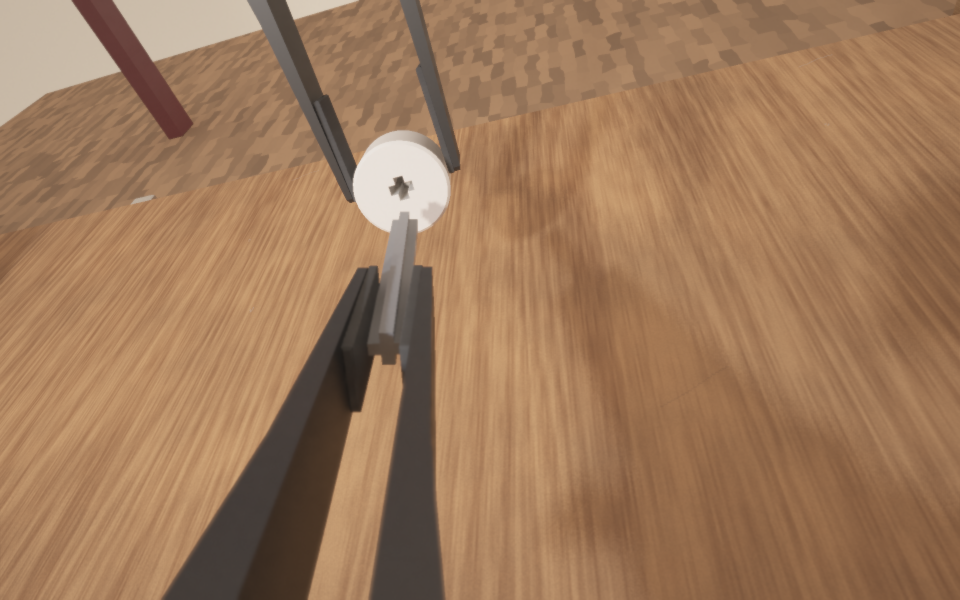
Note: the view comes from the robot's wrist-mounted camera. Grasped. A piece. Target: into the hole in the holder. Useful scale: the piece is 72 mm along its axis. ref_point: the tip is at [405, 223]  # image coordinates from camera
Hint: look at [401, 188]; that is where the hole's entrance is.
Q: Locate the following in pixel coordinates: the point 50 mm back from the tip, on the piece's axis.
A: [394, 297]
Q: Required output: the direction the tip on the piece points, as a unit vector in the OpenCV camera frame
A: [-0.05, -0.49, 0.87]
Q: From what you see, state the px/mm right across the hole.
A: 2.9
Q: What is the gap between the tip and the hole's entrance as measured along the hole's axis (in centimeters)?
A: 2.34 cm
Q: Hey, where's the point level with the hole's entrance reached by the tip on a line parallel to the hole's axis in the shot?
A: [410, 199]
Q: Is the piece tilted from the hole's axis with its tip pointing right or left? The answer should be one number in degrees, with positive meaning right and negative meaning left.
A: -2
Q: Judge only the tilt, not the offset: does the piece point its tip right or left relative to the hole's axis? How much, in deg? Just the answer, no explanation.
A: Left, 2°
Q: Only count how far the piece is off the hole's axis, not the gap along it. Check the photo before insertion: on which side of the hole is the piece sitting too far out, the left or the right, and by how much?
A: The right, 4.1 mm
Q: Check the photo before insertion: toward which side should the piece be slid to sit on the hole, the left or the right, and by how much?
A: The left, 4.1 mm
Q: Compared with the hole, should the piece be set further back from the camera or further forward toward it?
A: Further forward
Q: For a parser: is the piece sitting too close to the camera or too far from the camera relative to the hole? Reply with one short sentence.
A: It is too far from the camera.
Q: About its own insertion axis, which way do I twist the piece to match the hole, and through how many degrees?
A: Counterclockwise, through 14 degrees.
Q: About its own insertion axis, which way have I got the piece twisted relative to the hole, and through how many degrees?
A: Clockwise, through 14 degrees.
